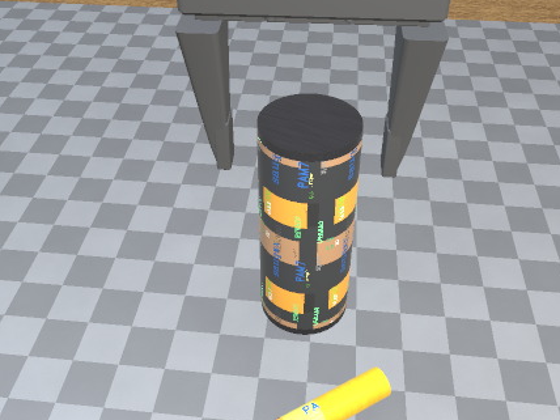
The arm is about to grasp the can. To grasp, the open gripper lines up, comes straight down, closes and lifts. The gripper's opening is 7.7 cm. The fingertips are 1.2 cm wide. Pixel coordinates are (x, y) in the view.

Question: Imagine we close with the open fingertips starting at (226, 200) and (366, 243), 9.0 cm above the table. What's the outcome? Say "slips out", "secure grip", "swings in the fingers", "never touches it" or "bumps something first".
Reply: slips out
